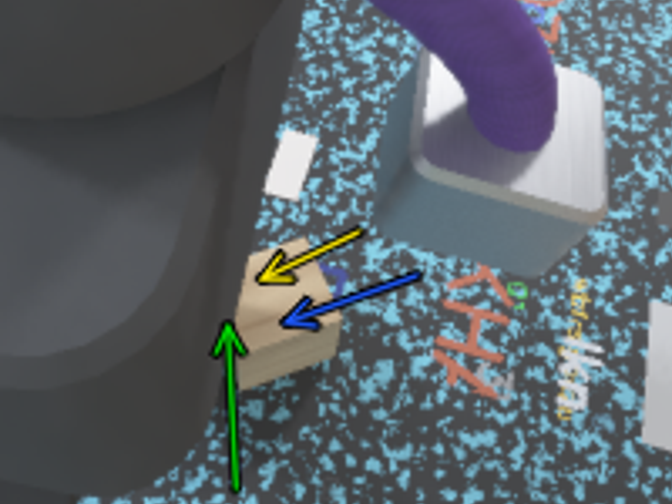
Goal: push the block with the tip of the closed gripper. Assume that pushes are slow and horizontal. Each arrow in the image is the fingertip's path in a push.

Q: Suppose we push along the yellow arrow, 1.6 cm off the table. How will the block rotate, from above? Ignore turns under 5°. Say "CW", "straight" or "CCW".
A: CCW
